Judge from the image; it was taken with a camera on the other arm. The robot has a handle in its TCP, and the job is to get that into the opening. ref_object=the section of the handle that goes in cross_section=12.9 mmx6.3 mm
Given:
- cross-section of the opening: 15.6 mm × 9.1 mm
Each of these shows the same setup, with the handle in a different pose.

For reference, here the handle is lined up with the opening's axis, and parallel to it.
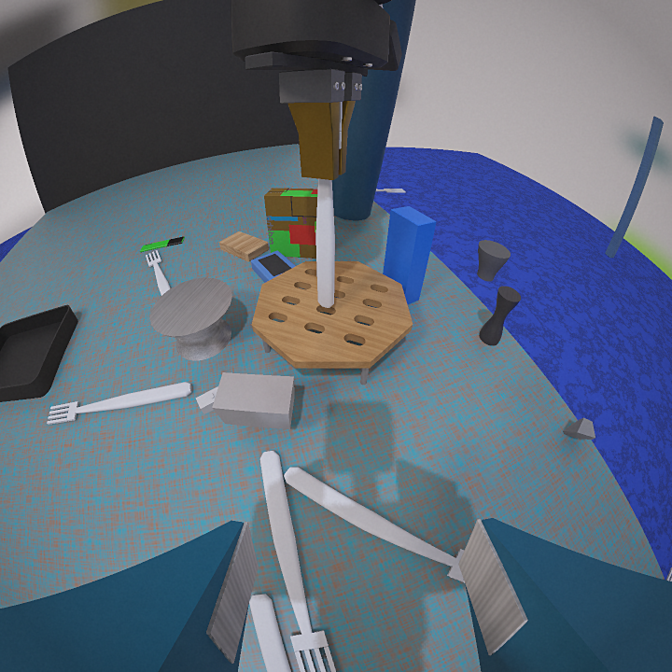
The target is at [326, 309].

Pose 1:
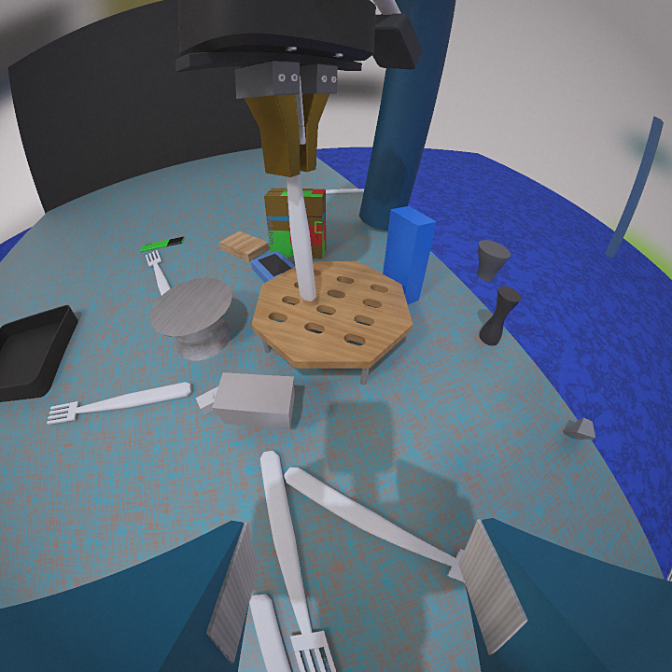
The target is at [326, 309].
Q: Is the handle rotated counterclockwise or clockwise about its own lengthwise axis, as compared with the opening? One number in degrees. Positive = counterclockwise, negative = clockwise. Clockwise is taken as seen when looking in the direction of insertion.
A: 1.9

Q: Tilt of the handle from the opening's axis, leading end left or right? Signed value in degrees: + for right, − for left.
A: 3.0

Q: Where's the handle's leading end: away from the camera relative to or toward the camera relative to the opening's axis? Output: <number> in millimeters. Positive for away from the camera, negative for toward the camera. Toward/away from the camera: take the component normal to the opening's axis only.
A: 3.0

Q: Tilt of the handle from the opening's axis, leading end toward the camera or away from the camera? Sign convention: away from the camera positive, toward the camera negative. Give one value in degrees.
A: 4.4

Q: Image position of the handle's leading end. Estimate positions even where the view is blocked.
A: [308, 299]

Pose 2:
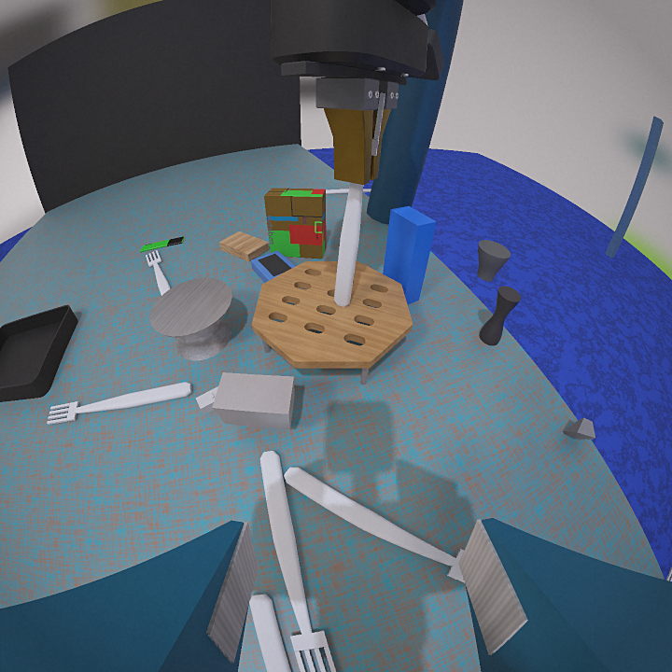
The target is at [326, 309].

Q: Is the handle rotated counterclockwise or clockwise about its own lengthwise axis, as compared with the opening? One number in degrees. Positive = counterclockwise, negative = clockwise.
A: 1.0

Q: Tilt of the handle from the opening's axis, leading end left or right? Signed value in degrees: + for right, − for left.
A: -4.1

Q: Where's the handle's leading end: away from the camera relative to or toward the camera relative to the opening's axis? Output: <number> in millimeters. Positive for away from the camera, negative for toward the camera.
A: 5.9

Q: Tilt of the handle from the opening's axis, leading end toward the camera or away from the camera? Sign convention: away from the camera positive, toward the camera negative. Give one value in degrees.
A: 0.3

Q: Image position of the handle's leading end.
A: [341, 304]

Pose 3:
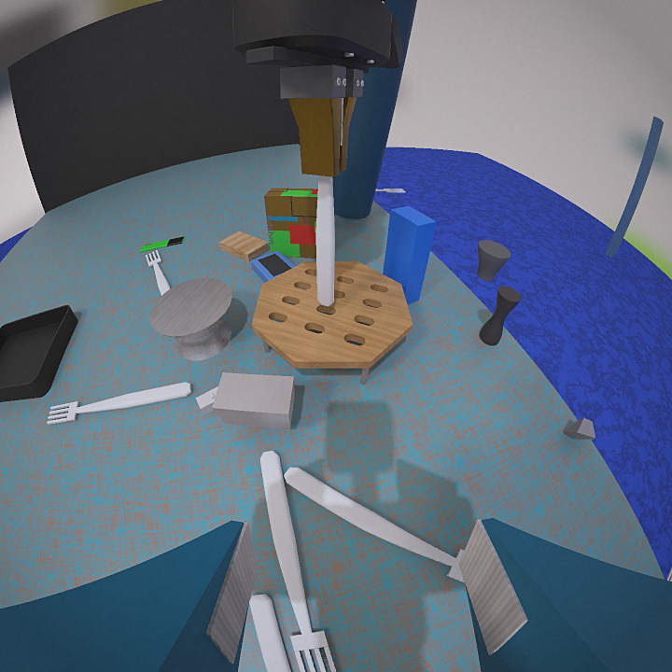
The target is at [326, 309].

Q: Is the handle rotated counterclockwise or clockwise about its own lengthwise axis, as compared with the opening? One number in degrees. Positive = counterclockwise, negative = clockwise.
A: 0.0

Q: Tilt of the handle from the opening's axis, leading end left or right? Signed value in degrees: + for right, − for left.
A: -0.3

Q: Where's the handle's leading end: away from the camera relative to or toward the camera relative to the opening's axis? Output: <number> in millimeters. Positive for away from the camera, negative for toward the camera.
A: -0.5

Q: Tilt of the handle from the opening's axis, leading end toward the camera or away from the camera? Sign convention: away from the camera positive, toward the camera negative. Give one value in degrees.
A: 0.2

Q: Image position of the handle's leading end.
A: [325, 304]

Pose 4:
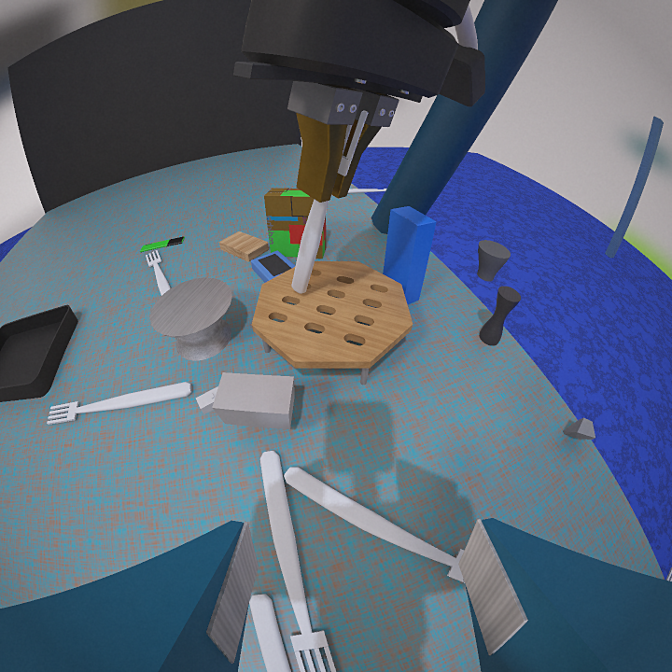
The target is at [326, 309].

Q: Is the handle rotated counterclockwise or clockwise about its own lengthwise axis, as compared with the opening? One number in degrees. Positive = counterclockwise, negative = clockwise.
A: -3.1

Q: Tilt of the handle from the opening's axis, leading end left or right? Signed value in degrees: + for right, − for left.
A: -11.2

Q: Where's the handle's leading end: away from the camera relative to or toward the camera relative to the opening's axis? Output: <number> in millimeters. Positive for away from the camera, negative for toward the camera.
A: 20.7

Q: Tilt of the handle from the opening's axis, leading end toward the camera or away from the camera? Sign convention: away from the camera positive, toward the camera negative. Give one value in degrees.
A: 19.0

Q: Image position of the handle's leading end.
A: [298, 290]

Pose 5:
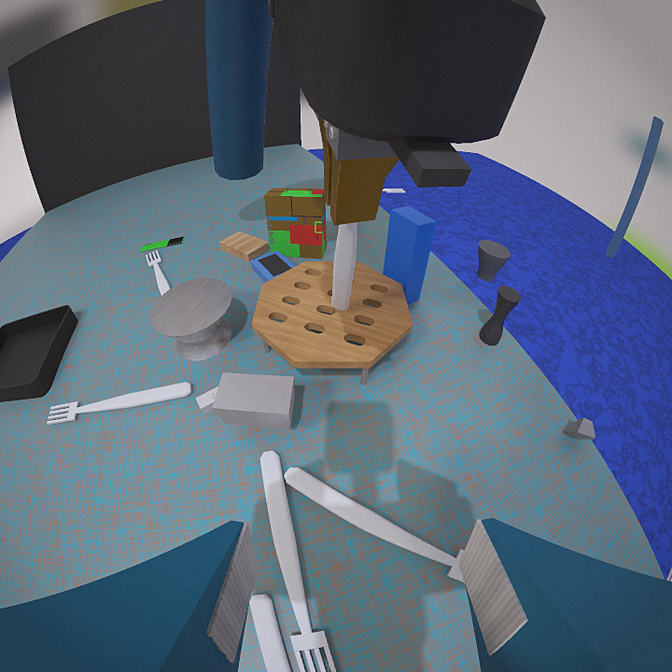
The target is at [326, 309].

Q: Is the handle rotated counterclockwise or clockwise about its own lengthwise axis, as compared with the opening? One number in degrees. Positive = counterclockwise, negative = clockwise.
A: 3.9

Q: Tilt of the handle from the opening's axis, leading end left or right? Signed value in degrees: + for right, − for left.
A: -1.4

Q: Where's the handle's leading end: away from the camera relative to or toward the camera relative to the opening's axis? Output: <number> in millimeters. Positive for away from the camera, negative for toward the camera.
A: -4.2

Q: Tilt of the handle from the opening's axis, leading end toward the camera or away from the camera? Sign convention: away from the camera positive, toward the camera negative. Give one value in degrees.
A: 20.8

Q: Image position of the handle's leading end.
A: [339, 307]

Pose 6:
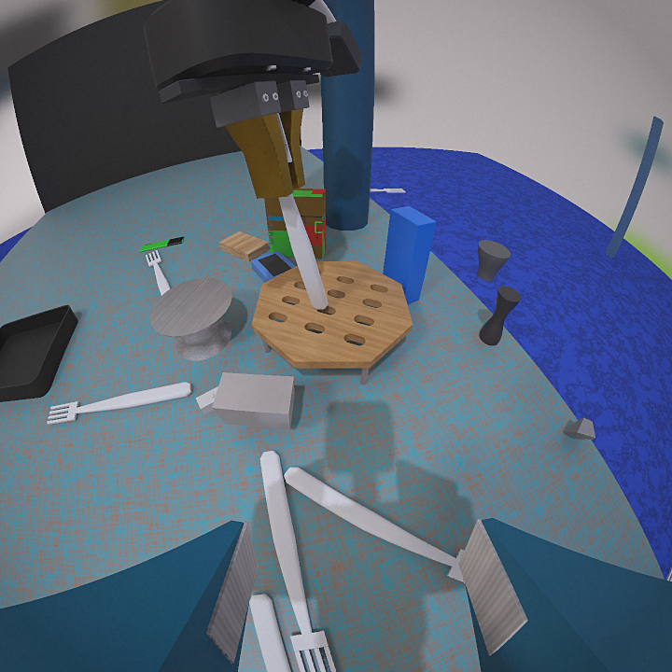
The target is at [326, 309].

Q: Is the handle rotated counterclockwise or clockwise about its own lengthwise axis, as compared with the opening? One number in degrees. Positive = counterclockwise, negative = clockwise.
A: 17.1

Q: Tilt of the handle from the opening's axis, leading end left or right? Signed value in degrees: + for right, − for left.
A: 11.0

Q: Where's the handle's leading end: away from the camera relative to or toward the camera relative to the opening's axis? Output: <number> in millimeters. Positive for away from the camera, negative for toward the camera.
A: 1.7

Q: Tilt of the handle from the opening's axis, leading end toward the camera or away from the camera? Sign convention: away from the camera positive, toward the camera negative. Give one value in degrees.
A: 7.1

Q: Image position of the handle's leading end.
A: [321, 307]

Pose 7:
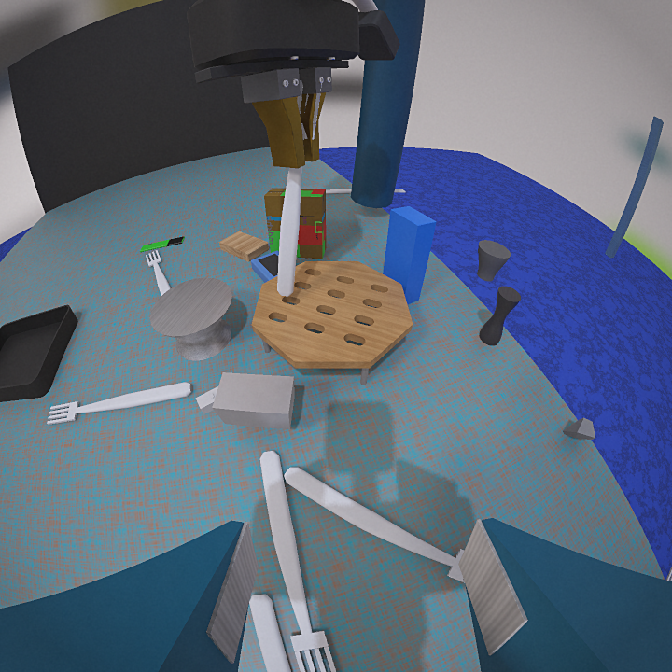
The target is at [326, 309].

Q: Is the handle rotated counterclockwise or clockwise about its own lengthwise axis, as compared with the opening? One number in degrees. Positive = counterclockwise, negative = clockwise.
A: 19.0

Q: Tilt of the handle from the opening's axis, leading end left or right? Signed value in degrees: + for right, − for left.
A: -8.2

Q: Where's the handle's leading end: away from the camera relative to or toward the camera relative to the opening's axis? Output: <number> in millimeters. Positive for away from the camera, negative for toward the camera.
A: 12.1

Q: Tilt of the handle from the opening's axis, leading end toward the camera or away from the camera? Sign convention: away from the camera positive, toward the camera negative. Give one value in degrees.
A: -4.5

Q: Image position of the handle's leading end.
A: [285, 294]
